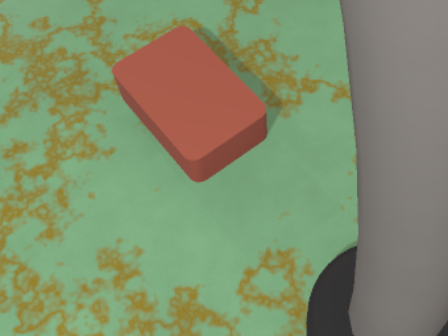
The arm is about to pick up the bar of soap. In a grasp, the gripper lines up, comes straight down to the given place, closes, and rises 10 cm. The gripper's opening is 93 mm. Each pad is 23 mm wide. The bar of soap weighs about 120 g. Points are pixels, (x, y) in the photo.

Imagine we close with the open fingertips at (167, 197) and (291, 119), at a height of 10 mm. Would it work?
Yes
